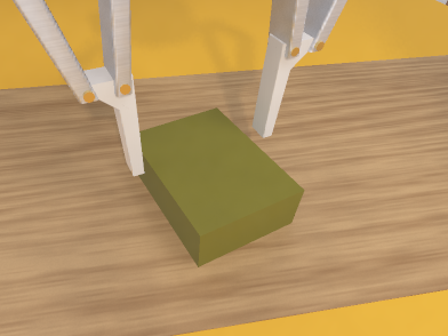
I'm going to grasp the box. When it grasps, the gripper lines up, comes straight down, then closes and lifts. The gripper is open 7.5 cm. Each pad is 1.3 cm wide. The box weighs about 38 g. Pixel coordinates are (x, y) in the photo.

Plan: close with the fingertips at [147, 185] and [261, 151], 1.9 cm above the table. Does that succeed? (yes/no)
yes
